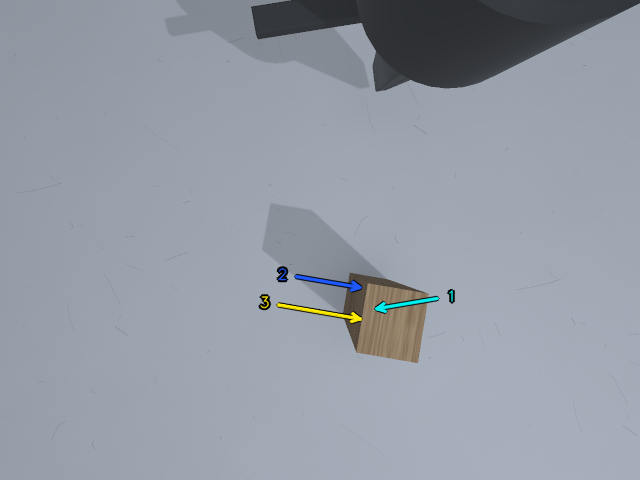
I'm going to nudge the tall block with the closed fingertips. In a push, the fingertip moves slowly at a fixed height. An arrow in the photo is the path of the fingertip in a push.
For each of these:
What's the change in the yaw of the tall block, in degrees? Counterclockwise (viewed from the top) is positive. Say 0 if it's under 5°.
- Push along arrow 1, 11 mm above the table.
-13
